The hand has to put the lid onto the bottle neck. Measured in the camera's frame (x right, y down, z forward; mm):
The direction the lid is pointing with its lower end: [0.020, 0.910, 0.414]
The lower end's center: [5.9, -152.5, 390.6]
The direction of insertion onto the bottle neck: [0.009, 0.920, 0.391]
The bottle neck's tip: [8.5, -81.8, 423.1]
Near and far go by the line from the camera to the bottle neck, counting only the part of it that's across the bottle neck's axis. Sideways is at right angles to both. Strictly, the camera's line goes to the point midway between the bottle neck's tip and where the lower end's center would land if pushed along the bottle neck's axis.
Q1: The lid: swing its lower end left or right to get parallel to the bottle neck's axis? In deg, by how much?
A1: 1° left

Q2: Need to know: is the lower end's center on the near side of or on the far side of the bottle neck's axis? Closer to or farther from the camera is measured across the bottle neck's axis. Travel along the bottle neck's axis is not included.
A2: near side

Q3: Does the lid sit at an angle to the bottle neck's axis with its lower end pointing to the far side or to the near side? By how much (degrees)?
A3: 1° to the far side

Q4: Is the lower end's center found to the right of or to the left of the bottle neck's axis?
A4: left
